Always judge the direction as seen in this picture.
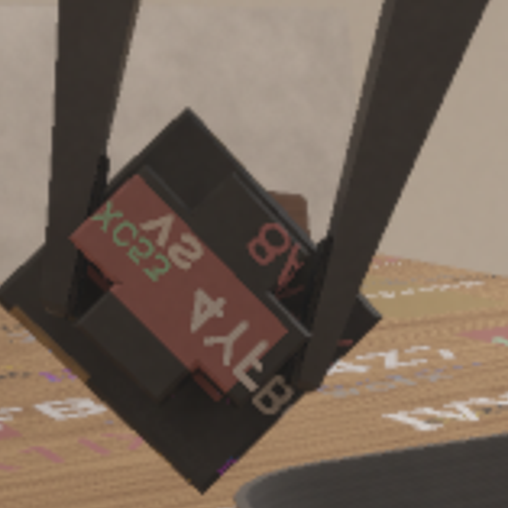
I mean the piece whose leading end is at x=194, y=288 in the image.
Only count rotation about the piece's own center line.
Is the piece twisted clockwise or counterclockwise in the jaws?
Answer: clockwise
